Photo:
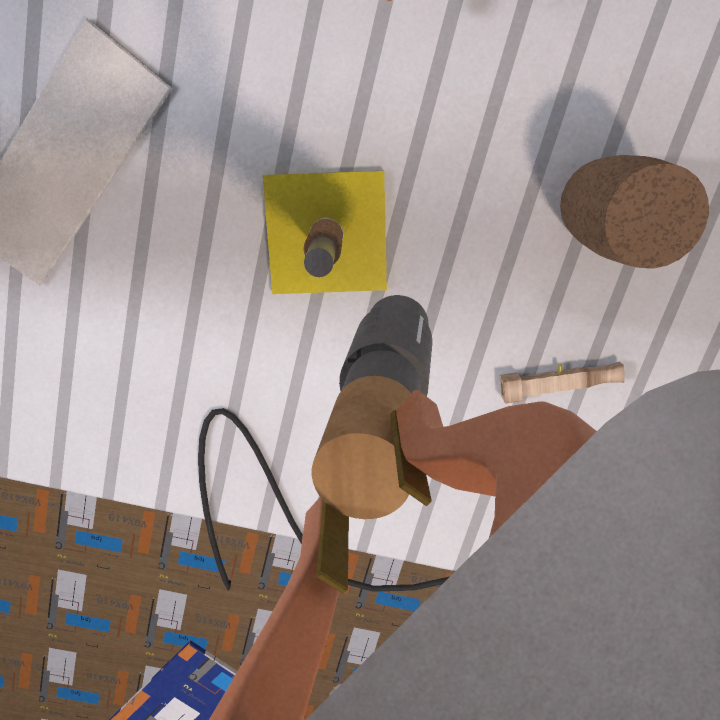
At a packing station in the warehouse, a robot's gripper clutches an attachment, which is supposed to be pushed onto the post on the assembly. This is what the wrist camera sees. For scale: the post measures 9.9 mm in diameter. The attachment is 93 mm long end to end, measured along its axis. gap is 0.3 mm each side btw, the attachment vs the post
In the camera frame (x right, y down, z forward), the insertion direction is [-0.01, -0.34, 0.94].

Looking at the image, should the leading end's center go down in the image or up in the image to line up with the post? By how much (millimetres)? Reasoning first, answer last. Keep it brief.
Leading end at (397, 324), post at (318, 262)
Gap along the axis ≈ 4.1 mm
Pushed straight on, it lands at (397, 320)
Its miss has a component of 58.0 px down in the image
Scale that way ≈ 2.86 px/mm
Offset = 58.0 / 2.86 = 20.3 mm
So: Up, 20.3 mm
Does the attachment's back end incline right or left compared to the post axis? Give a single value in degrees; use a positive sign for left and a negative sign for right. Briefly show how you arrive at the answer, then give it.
Leading end at (397, 324)
50 mm back along its center line: (382, 388)
If it were straight, that would be at (409, 376)
The difference has a component of 26.4 px left
At about 3.7 px/mm, that's 26.4 / 3.7 = 7.1 mm
Its back end leans asin(7.1 / 50) = 8° that way, so its leading end points right
So: 8
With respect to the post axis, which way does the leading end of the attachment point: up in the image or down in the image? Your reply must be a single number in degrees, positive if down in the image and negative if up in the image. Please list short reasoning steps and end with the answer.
Leading end at (397, 324)
50 mm back along its center line: (382, 388)
If it were straight, that would be at (409, 376)
The difference has a component of 12.1 px down in the image
At about 3.45 px/mm, that's 12.1 / 3.45 = 3.5 mm
Its back end leans asin(3.5 / 50) = 4° that way, so its leading end points up in the image
So: -4
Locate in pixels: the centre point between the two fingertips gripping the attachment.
(369, 457)
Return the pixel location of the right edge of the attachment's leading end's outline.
(428, 325)
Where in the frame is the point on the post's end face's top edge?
(318, 248)
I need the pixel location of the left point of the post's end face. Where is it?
(304, 262)
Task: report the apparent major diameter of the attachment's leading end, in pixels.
61 px
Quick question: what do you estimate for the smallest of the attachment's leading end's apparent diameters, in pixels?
57 px
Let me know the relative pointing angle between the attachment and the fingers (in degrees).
9 deg
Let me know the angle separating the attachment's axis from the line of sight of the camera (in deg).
21 deg
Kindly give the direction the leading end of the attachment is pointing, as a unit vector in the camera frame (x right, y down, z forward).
[0.14, -0.40, 0.91]
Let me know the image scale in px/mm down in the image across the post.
2.9
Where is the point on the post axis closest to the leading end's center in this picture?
(318, 265)
